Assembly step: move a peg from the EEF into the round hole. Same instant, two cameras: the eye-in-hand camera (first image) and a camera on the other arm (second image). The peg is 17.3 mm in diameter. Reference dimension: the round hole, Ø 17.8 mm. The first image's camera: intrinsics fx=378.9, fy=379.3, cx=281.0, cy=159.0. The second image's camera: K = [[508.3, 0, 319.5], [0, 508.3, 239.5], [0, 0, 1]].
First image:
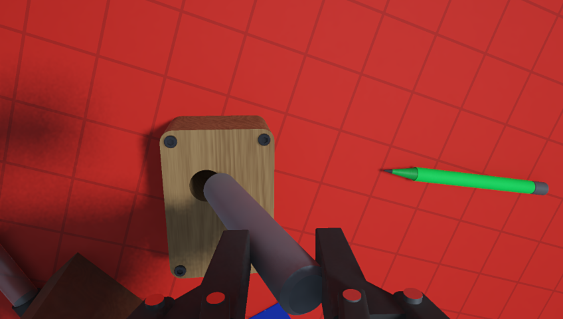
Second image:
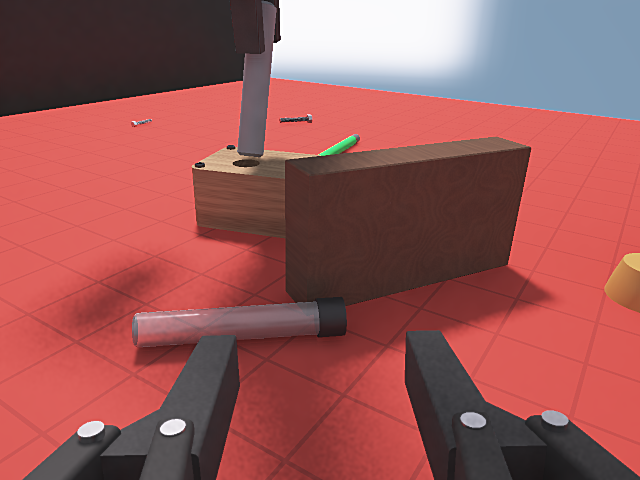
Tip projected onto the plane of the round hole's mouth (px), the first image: [219, 185]

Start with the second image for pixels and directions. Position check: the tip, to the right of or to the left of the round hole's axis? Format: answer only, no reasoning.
Right

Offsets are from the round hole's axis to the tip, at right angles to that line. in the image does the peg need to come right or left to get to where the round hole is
left
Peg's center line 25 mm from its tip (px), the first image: [234, 206]
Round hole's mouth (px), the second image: [246, 163]

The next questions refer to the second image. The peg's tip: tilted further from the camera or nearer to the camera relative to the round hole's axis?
Nearer
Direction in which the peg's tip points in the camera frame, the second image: [-0.11, 0.98, 0.15]
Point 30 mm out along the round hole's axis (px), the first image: [204, 209]
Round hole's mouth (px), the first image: [206, 185]
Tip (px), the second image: [250, 156]
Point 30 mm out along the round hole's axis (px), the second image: [244, 116]

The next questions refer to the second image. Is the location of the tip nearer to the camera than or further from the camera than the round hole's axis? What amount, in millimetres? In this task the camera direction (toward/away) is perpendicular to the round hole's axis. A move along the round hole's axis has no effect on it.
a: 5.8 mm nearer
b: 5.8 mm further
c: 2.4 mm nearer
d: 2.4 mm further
b

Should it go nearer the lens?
Yes
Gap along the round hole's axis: 3.0 mm

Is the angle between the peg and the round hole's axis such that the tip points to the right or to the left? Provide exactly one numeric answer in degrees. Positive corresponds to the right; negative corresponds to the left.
-7

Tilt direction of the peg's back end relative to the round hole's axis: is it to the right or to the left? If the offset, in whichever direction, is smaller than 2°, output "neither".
Right
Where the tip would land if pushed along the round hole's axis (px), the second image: [250, 160]
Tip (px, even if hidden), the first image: [219, 187]
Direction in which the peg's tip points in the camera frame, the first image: [-0.43, -0.28, 0.86]
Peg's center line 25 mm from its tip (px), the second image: [253, 117]

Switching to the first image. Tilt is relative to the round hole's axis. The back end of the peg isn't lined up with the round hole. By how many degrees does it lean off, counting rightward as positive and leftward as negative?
+17°

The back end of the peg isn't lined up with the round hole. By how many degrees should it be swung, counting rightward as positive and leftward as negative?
-17°
